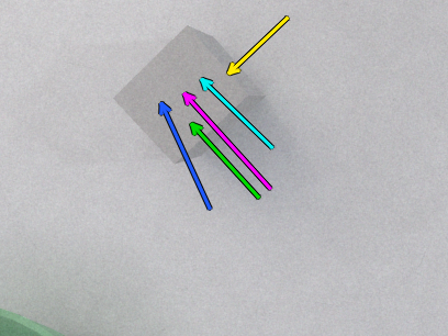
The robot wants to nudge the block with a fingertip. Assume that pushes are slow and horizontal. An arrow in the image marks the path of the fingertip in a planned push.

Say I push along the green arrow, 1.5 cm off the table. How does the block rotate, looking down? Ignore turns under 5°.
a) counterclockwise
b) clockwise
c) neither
b
